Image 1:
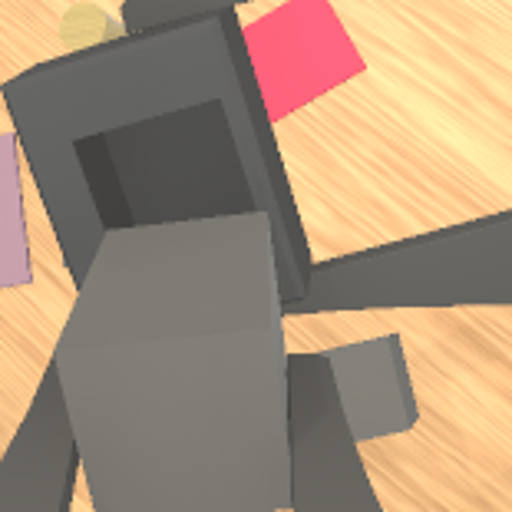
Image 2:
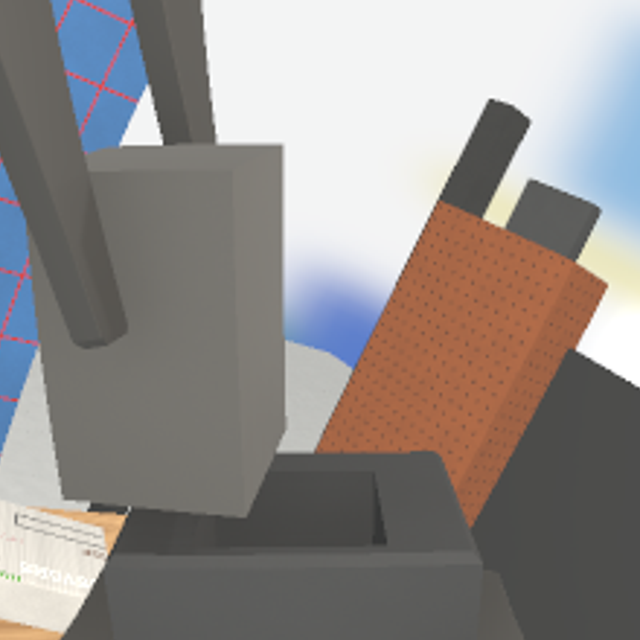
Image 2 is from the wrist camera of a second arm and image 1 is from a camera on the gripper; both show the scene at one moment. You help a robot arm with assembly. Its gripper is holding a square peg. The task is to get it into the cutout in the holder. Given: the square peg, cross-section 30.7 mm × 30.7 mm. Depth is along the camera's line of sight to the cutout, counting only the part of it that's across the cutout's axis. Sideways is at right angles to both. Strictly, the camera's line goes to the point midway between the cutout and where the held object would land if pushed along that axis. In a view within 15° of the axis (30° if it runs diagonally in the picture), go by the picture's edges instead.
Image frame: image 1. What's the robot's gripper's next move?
Swing the square peg's rear end 4.5° left and 4.4° to the far side, pivoting on its tip. Twist it 9.8° counterclockwise, as seen from its rear end. Shift the square peg 13.5 mm left and 13.0 mm to the near side. Then push it straight in.
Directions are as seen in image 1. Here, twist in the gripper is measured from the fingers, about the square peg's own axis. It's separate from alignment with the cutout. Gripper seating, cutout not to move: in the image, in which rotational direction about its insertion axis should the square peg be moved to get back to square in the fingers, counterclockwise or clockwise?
Clockwise
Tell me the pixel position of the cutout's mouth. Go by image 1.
(169, 193)
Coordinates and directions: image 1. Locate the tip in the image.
(198, 295)
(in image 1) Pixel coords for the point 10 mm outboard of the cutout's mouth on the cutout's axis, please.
(159, 211)
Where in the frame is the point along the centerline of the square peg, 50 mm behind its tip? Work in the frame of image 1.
(179, 429)
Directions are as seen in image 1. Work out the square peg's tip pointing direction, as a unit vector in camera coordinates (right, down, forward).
[-0.04, -0.28, 0.96]
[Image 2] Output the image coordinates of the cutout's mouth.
(291, 505)
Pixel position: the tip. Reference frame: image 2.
(180, 462)
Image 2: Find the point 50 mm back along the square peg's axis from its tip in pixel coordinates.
(161, 165)
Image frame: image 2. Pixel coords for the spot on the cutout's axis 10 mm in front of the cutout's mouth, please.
(289, 452)
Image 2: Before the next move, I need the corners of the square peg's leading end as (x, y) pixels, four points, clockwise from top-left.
(130, 418), (286, 429), (245, 517), (62, 499)
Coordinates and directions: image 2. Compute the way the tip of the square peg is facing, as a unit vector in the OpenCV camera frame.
[-0.03, 0.90, 0.44]
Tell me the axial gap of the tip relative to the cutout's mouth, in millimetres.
8.8 mm
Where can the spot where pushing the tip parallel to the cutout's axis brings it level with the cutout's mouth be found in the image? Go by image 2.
(184, 509)
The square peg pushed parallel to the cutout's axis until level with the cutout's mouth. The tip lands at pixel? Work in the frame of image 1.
(205, 276)
